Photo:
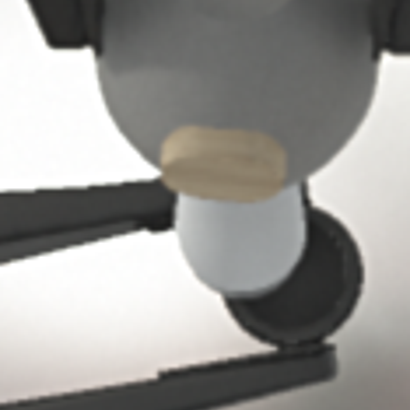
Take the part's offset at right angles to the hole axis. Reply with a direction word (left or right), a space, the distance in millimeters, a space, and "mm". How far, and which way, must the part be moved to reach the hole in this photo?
right 10 mm
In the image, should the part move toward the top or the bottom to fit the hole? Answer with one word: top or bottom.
bottom
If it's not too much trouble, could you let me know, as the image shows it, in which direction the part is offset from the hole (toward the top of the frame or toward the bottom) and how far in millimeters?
Toward the top of the frame, 4 mm
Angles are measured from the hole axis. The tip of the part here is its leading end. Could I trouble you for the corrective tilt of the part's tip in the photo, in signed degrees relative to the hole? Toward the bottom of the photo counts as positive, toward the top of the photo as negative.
-19°
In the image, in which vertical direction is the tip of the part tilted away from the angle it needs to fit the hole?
Down
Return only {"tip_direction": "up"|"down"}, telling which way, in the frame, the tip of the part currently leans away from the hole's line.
{"tip_direction": "down"}
